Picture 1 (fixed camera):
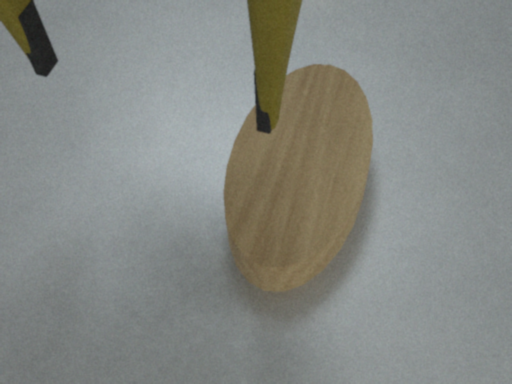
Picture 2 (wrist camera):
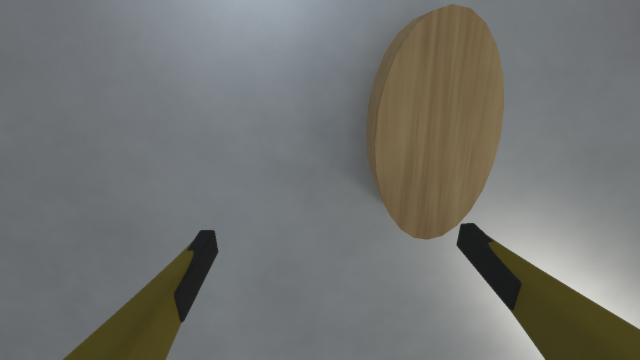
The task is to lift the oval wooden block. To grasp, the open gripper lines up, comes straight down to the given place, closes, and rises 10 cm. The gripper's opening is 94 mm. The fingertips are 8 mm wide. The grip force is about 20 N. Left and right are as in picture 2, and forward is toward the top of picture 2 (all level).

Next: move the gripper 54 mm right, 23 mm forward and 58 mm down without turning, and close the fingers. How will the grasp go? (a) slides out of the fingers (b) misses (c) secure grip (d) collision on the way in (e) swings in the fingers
c
